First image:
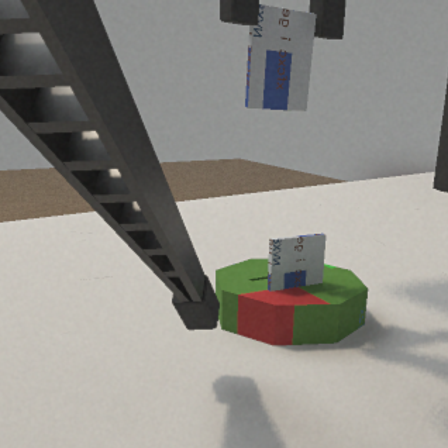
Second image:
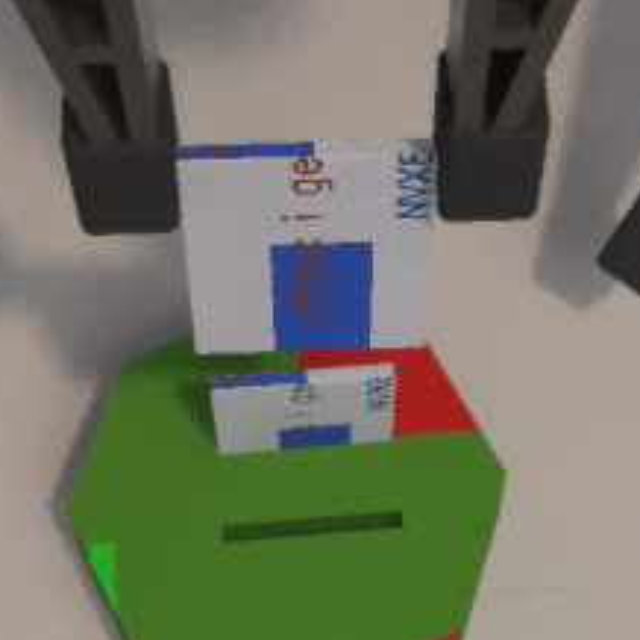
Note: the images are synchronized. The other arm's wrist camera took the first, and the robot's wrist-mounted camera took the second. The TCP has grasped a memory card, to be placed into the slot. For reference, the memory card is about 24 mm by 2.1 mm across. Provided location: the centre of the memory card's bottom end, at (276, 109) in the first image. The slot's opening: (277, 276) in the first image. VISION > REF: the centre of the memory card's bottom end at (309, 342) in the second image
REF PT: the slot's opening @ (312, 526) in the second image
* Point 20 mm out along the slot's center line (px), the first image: (279, 226)
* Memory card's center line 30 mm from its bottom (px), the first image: (284, 15)
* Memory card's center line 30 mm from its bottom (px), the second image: (307, 163)
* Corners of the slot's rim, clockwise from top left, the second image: (222, 525), (401, 510), (403, 527), (223, 542)
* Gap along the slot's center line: 61.4 mm
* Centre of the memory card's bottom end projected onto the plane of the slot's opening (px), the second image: (318, 555)
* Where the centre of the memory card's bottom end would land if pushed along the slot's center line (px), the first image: (270, 273)
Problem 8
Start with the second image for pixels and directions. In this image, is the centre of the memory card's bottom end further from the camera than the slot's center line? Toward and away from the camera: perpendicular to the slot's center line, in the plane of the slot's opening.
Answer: No
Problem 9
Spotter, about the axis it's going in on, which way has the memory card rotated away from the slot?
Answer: Clockwise
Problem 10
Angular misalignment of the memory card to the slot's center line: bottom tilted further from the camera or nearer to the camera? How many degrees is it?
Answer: Nearer, 6°
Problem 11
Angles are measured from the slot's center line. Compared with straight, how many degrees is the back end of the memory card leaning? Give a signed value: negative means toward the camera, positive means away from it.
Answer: +6°
